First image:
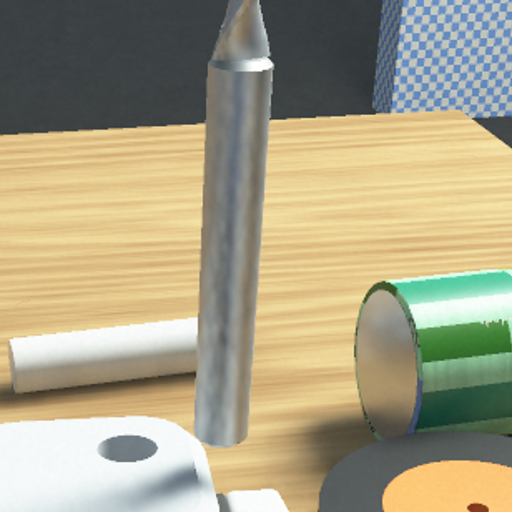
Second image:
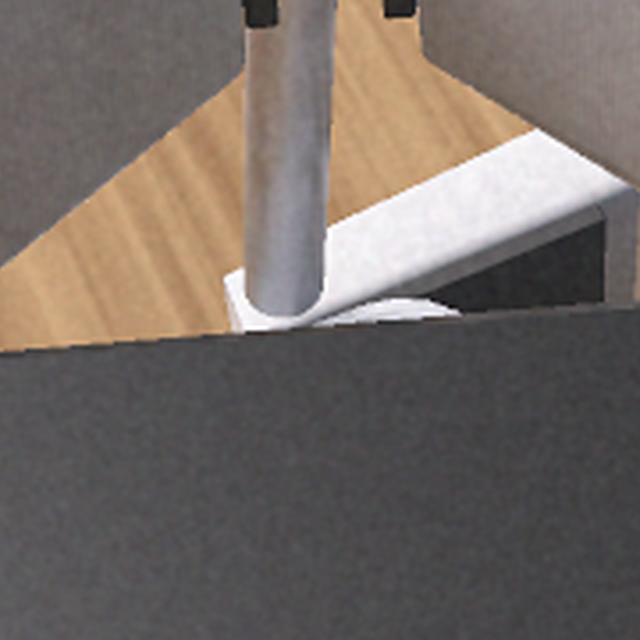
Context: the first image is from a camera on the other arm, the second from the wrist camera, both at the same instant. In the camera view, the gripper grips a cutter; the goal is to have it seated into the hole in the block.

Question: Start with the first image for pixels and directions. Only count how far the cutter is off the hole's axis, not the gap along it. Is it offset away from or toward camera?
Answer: Toward
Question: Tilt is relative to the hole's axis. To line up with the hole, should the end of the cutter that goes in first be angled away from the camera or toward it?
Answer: toward
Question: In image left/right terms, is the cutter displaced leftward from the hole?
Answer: No
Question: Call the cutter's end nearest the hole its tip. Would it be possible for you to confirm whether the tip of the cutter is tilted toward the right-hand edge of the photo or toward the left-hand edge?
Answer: It is tilted toward the left-hand edge.
